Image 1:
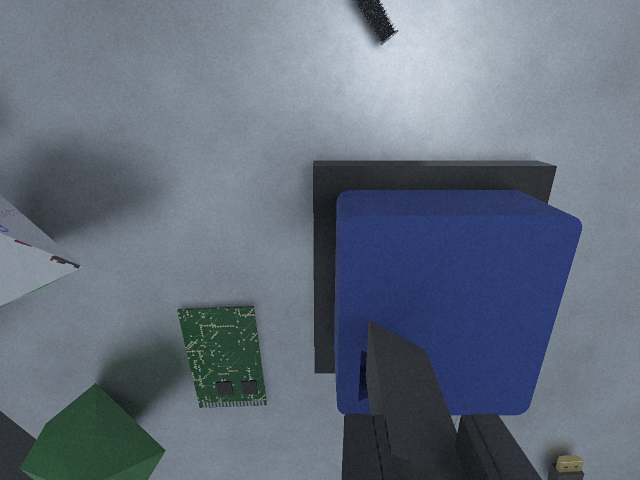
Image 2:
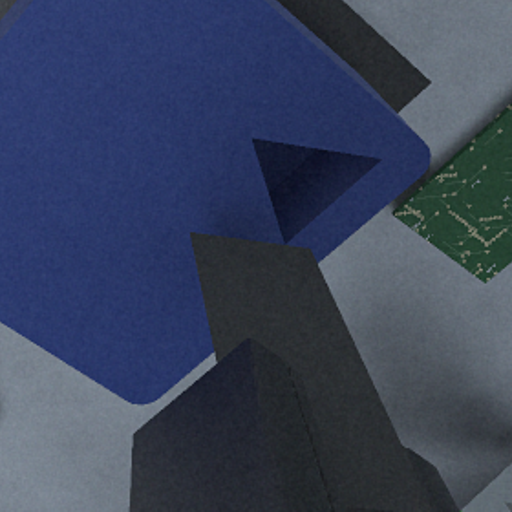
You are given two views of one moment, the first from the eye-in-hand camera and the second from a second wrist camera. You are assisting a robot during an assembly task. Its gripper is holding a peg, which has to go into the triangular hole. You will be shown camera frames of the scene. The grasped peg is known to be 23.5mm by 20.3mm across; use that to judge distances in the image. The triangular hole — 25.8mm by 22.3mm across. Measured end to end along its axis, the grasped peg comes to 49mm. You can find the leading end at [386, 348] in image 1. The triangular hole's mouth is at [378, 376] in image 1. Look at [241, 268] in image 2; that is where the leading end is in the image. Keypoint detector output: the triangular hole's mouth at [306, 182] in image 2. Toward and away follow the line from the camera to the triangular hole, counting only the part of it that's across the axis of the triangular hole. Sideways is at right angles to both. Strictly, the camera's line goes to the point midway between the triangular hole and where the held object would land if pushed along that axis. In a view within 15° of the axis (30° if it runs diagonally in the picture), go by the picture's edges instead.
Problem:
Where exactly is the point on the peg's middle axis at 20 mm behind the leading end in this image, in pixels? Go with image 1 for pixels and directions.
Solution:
[396, 392]
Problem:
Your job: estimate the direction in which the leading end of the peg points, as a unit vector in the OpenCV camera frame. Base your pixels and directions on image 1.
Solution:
[0.03, -0.36, 0.93]
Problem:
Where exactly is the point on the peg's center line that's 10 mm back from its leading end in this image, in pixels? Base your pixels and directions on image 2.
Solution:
[252, 307]
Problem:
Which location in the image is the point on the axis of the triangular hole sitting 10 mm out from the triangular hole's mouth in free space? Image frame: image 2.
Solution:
[321, 211]
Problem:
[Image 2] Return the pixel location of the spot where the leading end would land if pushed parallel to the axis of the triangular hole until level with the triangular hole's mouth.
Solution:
[234, 244]
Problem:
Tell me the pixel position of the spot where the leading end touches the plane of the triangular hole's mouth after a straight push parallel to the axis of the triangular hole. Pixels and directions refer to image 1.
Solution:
[383, 335]
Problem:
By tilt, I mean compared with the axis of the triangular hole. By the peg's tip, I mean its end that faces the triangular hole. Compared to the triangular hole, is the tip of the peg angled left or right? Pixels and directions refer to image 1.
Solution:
Right.
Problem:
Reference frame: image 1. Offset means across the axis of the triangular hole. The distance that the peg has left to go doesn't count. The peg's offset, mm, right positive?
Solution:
5.2 mm
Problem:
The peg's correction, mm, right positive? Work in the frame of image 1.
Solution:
-5.2 mm
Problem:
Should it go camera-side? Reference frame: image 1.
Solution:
No.
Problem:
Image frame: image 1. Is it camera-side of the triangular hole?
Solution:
Yes.
